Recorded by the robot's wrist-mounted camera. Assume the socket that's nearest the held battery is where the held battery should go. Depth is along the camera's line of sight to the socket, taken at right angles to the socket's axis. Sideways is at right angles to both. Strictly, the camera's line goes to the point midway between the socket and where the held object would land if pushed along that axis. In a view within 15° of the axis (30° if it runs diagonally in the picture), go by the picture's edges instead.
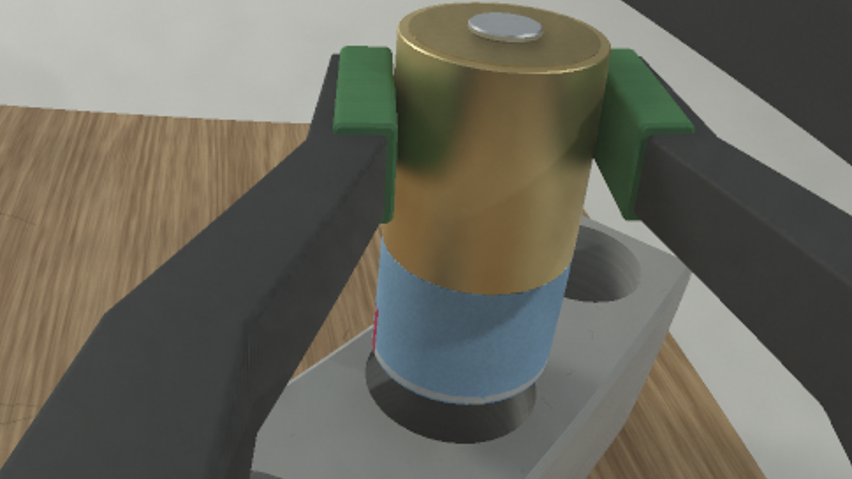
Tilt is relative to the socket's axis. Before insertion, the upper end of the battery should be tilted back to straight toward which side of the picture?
Right
